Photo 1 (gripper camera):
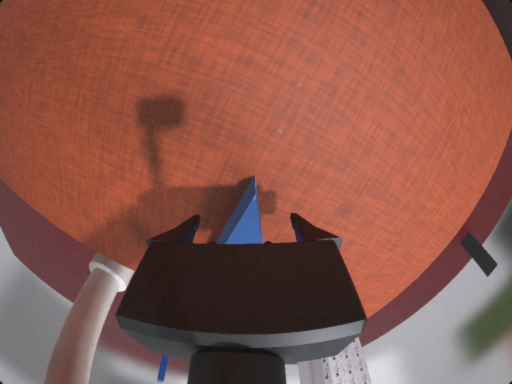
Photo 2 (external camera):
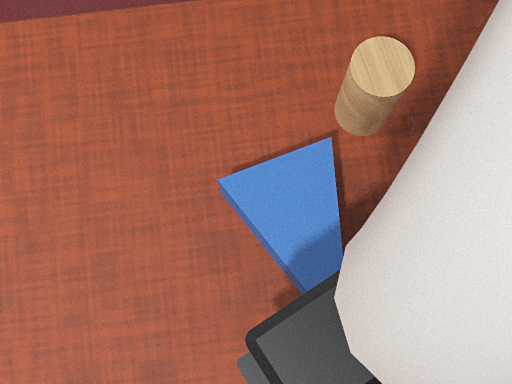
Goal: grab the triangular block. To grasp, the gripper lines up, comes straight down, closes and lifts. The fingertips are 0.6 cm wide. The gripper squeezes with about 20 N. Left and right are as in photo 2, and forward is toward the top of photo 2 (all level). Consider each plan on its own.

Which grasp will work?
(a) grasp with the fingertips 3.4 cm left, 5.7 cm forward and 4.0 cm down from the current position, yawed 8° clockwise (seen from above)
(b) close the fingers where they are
(a)

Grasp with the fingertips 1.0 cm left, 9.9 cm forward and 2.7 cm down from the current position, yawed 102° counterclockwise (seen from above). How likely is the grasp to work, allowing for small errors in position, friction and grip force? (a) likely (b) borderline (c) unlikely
c

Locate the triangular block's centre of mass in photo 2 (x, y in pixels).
[297, 224]

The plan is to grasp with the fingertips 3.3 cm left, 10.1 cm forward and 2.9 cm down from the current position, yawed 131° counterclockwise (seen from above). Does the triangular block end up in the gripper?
No

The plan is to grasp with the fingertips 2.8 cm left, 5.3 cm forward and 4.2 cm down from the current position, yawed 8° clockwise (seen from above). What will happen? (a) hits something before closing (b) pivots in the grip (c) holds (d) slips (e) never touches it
c

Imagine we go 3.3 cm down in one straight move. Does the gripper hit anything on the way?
No

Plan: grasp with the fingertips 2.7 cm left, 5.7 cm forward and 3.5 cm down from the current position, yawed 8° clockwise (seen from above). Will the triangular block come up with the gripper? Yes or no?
Yes

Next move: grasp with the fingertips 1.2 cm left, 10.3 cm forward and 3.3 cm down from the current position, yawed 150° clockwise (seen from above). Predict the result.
A finger hits the cylinder on the way in.

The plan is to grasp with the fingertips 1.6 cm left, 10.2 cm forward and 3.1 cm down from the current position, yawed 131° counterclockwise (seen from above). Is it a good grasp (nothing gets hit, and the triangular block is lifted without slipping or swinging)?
No.

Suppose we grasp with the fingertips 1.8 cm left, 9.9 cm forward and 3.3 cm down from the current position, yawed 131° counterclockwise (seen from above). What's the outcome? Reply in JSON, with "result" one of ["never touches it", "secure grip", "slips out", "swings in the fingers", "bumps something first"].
{"result": "slips out"}

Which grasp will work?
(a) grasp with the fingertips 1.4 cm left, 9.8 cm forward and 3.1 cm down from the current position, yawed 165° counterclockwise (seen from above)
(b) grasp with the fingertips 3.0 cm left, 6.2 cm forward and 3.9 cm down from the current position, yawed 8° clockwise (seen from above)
(b)

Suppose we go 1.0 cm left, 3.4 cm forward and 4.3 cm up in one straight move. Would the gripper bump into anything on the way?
No.

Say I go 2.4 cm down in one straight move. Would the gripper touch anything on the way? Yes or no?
No

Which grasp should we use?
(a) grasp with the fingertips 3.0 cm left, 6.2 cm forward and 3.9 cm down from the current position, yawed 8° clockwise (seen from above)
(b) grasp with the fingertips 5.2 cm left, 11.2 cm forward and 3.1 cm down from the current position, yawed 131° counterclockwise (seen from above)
(a)
